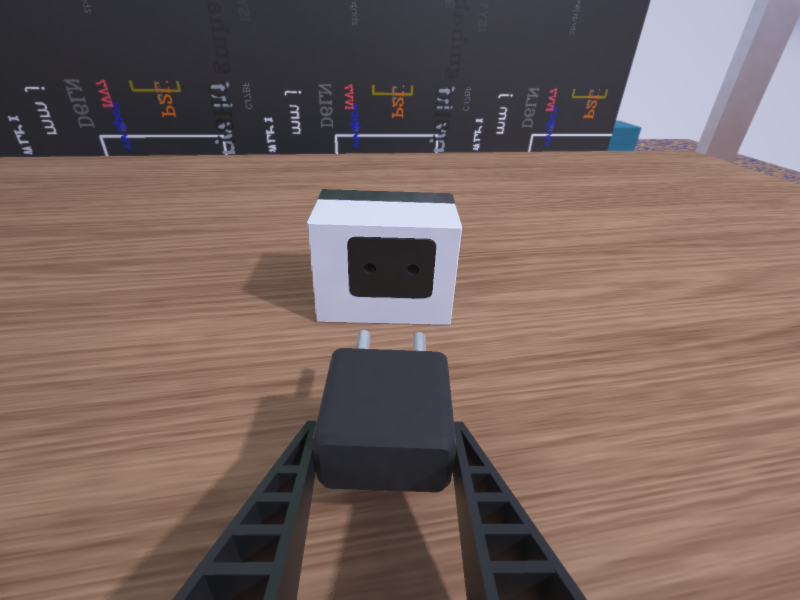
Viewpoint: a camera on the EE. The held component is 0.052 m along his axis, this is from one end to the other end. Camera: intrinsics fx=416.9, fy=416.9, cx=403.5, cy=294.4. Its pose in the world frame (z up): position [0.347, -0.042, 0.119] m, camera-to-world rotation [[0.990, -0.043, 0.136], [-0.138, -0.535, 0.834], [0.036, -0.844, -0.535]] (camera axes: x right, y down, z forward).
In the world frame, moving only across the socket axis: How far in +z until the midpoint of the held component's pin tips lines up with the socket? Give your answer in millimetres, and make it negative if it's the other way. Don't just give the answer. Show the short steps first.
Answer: Move right ≈ -0.9 mm, along [0.99, -0.13, 0.00]
Move away from the camera ≈ -0.5 mm, along [0.00, 0.00, -1.00]
z: -0.9 × 0.0 + -0.5 × -1.0 = 0.5 mm
Answer: 0.5
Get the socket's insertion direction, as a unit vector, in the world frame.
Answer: [0.13, 0.99, 0.00]
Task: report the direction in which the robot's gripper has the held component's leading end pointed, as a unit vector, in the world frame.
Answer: [0.15, 0.99, 0.04]
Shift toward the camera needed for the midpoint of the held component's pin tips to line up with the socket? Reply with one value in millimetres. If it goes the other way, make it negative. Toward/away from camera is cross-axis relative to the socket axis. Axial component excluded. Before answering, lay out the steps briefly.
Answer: Leading end at (391, 335), socket at (391, 269)
Gap along the axis ≈ 46.2 mm
Pushed straight in, it lands at (393, 270)
Its miss has a component of 1.0 px away from the camera
Scale that way ≈ 1.98 px/mm
Offset = 1.0 / 1.98 = 0.5 mm
Answer: 0.5
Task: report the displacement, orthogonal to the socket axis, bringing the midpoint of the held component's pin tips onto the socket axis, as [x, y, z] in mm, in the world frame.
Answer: [-0.9, 0.1, 0.5]
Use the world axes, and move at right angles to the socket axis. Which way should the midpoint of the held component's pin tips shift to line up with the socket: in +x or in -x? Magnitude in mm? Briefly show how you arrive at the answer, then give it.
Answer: Move right ≈ -0.9 mm, along [0.99, -0.13, 0.00]
Move away from the camera ≈ -0.5 mm, along [0.00, 0.00, -1.00]
x: -0.9 × 0.99 + -0.5 × 0.0 = -0.9 mm
Answer: 0.9 mm -x
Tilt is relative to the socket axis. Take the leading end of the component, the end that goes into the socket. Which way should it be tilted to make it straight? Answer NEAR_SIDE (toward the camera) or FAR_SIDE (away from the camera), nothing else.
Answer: FAR_SIDE
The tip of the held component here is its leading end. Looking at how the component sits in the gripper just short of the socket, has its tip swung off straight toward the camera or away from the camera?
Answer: Its tip has swung 2° toward the camera.
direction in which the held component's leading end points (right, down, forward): [0.02, -0.57, 0.82]
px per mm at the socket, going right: 2.3
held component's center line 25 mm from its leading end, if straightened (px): (390, 386)
